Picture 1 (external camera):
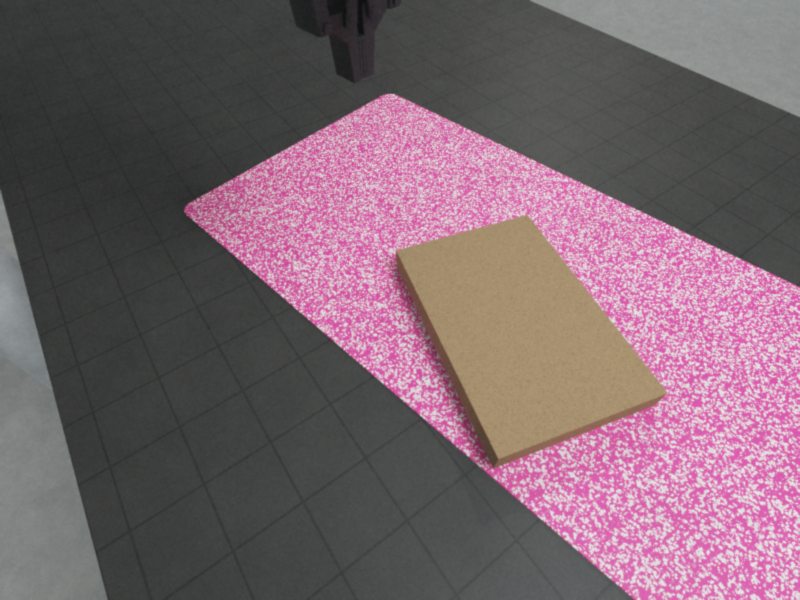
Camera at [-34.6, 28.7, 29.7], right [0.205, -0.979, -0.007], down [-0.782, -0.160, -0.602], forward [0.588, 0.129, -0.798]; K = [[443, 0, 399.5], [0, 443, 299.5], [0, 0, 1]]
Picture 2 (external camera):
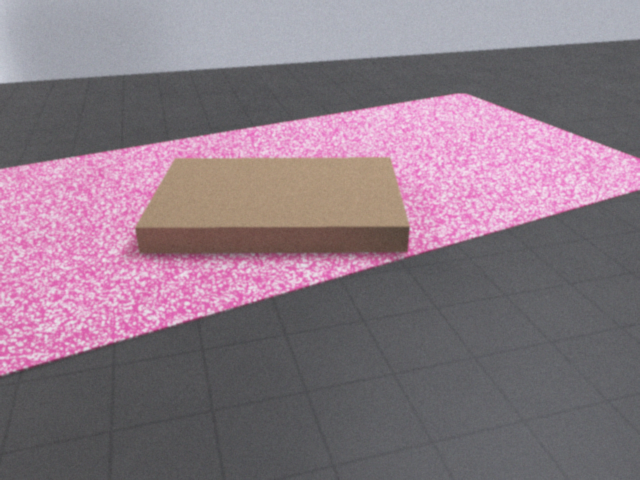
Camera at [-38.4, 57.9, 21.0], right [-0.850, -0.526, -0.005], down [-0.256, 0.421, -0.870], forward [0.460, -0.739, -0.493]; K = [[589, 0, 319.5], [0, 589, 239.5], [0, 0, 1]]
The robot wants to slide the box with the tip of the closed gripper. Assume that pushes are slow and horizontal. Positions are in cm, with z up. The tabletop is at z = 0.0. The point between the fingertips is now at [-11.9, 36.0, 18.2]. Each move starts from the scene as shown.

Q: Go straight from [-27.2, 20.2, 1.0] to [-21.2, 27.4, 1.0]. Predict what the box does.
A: It slides, and turns clockwise by about 20° (seen from above).

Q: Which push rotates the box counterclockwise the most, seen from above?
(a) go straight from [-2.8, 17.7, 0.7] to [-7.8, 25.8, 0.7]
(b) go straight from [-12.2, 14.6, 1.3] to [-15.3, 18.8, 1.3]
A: (a)

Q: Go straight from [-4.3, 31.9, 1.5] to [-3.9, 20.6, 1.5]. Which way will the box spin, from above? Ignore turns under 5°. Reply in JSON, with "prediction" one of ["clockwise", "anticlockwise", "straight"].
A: {"prediction": "clockwise"}

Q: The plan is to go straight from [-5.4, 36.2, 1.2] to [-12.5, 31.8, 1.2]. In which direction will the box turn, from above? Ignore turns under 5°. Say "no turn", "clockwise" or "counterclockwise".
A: counterclockwise

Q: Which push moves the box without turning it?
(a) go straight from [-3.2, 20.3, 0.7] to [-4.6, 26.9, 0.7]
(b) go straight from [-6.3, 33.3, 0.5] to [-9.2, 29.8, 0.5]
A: (b)

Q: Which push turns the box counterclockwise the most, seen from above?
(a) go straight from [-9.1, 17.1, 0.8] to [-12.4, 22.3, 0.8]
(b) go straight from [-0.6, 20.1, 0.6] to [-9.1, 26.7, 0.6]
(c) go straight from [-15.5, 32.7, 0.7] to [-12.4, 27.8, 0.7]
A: (b)

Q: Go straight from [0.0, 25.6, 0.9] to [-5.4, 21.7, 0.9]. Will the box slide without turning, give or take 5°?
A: No.

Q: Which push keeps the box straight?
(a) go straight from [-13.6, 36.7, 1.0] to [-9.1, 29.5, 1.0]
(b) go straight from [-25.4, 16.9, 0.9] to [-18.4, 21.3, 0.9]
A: (b)
